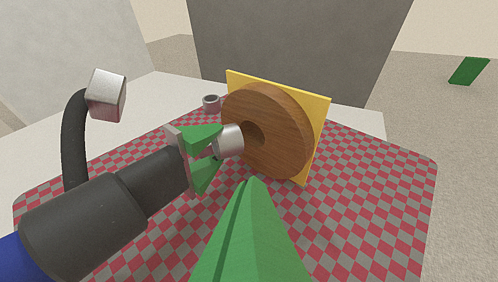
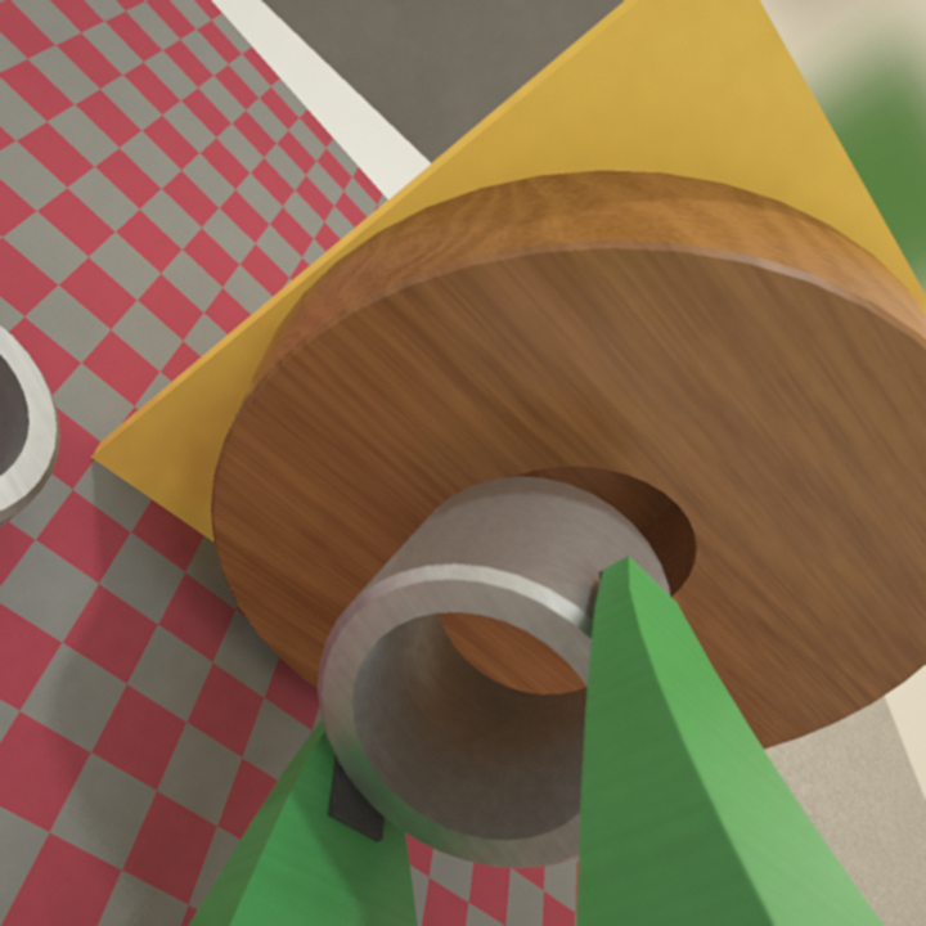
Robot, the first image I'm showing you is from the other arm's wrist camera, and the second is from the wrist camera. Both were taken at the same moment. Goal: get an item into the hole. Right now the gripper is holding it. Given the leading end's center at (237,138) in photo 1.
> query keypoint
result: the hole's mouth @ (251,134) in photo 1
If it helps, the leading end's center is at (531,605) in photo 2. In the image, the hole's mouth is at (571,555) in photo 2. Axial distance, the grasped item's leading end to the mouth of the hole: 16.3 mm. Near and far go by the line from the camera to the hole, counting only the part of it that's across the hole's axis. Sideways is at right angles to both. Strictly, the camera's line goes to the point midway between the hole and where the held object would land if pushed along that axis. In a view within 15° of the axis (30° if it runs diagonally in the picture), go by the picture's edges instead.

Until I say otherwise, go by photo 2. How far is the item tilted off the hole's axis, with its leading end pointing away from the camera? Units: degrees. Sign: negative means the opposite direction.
24
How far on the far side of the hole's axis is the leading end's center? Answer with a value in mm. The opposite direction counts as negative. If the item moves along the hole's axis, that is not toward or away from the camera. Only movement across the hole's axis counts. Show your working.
Photo 2: leading end at (531,605), hole at (571,555)
Photo 1: leading end at (237,138), hole at (251,134)
Let g be the gap along the axis, d the offset away from photo 2's camera, and s the offset to the right in photo 2
s ≈ -6.1 mm
In photo 2 it looks 7.2 mm out along the axis: 0.75 g + 0.66 d + 0.02 s = 7.2
In photo 1 it looks -7.4 mm across the axis (down is positive): 1.0 d = -7.4
Solving: g = 16.3 mm, d = -7.4 mm
Answer: -7.4
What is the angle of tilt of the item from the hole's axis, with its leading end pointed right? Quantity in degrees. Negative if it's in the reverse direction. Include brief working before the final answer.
Leading end at (531,605)
30 mm back along its center line: (474,728)
If it were straight, that would be at (526,807)
The difference has a component of 48.9 px left
At about 8.65 px/mm, that's 48.9 / 8.65 = 5.7 mm
Its back end leans asin(5.7 / 30) = 11° that way, so its leading end points right
Answer: 11
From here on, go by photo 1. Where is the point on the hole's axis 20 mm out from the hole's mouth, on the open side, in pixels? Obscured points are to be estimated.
(241,142)
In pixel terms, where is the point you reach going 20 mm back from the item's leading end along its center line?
(222,142)
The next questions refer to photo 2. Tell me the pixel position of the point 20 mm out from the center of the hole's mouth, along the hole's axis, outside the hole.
(573,658)
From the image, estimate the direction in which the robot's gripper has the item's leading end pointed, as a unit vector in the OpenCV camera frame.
[0.29, -0.31, 0.91]
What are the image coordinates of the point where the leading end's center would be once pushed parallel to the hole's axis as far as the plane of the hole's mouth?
(534,524)
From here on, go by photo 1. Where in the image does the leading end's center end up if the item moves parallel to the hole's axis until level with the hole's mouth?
(246,131)
